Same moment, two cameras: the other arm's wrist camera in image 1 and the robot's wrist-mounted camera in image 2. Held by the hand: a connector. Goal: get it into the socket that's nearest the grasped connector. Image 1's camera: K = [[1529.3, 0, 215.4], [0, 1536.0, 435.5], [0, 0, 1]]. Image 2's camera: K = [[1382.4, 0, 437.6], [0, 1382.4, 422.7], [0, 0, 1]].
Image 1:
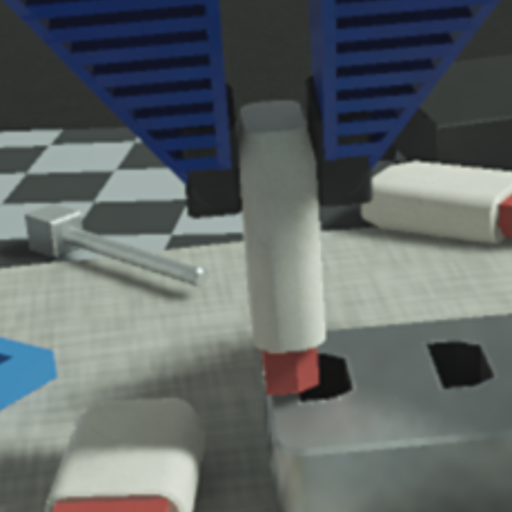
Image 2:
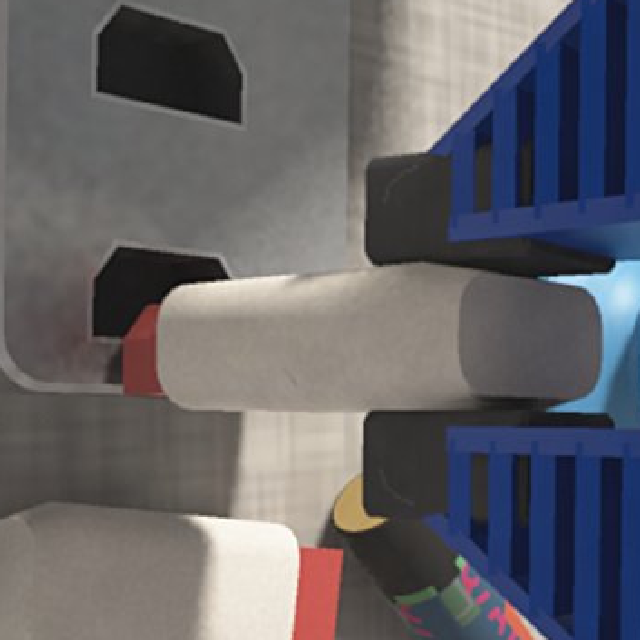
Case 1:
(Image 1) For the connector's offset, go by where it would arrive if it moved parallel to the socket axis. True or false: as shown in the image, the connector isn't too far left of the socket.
False
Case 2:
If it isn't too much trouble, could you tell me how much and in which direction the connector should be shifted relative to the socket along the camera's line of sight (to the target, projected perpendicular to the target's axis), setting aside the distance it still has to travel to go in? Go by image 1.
2.3 mm away from the camera
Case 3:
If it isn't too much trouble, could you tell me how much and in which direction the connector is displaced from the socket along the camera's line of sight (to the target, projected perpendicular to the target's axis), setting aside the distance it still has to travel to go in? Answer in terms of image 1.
2.3 mm toward the camera
